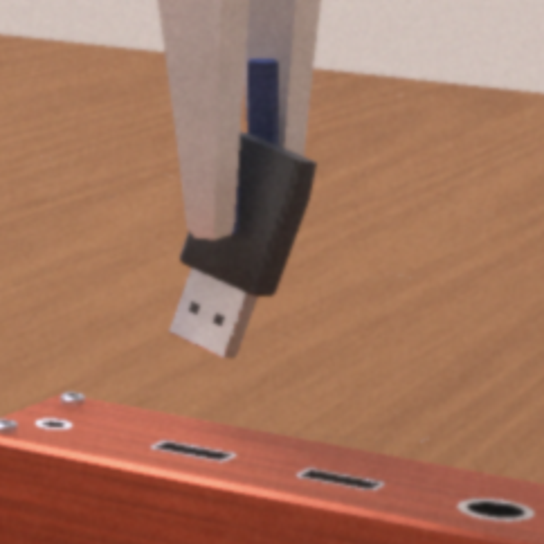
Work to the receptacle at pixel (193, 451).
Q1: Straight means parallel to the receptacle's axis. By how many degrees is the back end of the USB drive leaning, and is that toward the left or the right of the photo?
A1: 15°, toward the right.
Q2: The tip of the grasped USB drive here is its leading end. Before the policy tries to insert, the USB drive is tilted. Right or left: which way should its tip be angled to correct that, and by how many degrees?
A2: Right, 15 degrees
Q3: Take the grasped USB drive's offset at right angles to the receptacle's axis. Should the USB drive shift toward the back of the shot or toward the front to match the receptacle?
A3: Toward the front
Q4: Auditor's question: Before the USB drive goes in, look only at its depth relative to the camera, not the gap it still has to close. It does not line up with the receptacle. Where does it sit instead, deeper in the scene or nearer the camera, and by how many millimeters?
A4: Deeper in the scene, 16.2 mm
